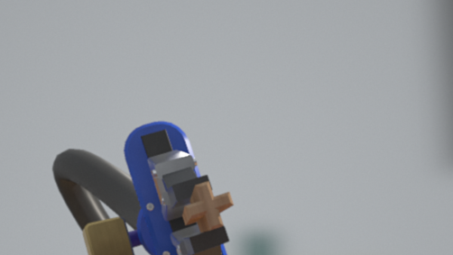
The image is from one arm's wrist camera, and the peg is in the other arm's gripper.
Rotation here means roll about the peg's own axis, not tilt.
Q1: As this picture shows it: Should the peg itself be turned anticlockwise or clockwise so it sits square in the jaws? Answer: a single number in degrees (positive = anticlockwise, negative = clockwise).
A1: -0.1
